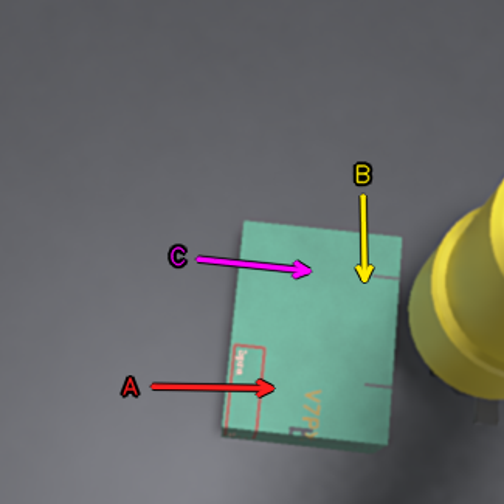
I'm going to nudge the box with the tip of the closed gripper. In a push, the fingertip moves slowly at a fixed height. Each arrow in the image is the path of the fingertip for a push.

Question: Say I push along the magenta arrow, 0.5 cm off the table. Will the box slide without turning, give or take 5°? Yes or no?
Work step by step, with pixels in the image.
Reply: The push goes from [198, 259] to [307, 270].
In the image, it goes mostly right.
The center of mass is at [309, 339]. Projected to the push's height, it's at [306, 346].
The push's line passes above the center of mass.
Pushing right, above the center of mass, turns it clockwise.
Answer: No
